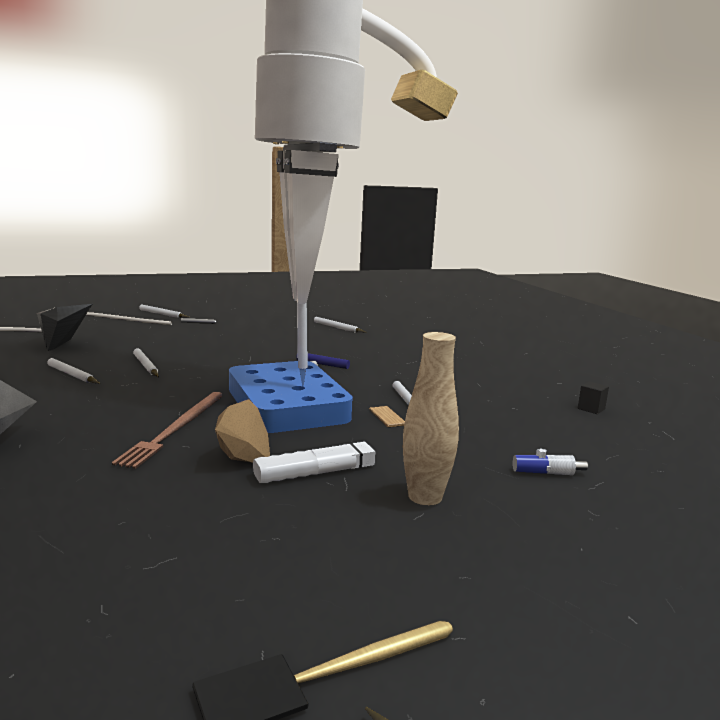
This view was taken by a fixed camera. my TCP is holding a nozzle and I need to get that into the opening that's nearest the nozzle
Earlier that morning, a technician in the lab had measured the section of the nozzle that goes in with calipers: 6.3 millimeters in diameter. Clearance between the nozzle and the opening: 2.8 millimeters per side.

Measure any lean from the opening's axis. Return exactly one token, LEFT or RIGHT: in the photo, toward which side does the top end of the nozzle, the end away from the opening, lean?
LEFT
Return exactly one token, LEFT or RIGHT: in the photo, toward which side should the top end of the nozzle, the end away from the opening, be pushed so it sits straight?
RIGHT
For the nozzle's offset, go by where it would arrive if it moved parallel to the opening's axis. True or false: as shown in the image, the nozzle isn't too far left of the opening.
True
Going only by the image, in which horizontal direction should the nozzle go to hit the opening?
Leftward
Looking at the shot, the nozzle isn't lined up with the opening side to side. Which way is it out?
Right
